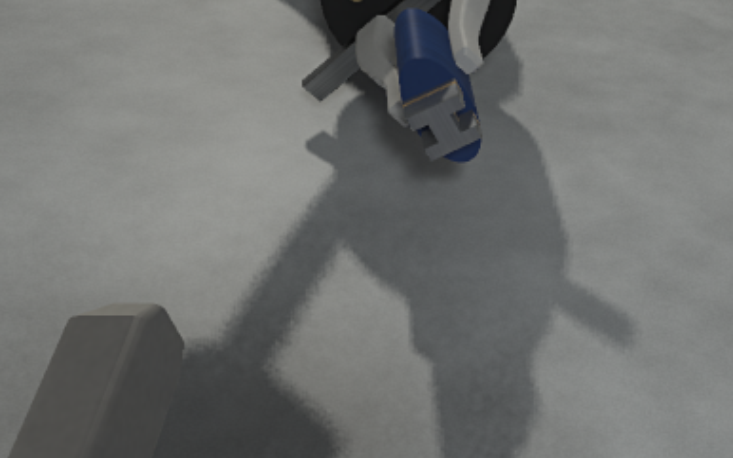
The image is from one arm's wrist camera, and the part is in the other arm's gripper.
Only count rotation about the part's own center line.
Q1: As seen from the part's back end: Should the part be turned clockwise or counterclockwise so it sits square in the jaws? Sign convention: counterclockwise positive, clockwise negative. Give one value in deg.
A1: -16.4
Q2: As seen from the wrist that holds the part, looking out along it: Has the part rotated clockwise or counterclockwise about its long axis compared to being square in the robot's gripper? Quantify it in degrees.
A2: Counterclockwise, 16.4 degrees
